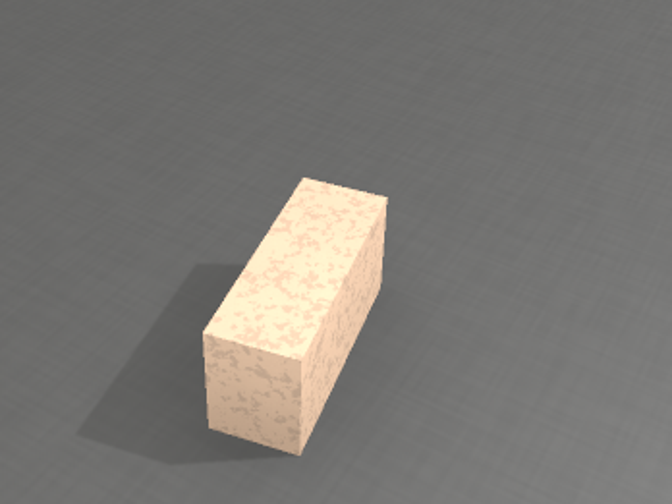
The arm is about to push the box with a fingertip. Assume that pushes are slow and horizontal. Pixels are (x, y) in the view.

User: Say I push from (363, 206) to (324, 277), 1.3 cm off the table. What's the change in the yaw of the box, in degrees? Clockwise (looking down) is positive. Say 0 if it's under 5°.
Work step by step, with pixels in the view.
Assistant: In the view, it goes mostly down.
The center of mass is at (301, 307). Projected to the push's height, it's at (301, 320).
The push's line passes through the center of mass.
Pushing down, through the center of mass, slides it with almost no turn.
Answer: 0
